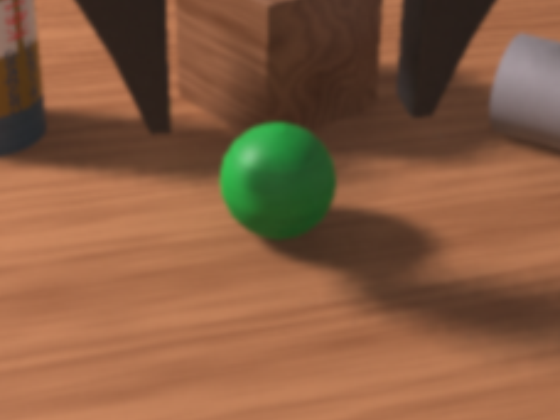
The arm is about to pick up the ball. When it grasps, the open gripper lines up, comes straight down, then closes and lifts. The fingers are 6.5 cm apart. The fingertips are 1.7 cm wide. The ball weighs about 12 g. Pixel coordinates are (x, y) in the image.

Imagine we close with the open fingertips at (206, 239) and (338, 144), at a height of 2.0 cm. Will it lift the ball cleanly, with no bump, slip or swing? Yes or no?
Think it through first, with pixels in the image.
Way in: clear.
The fingers overlap it by 1.4 cm from their tips.
Width at the pads: 3.2 cm
Once gripped, the pads press on it about 10° from head-on.
Weight: about 12 g
Center of mass: (278, 180), 0.6 cm horizontally from the middle of where it's gripped
The pads can hold that.
Answer: Yes
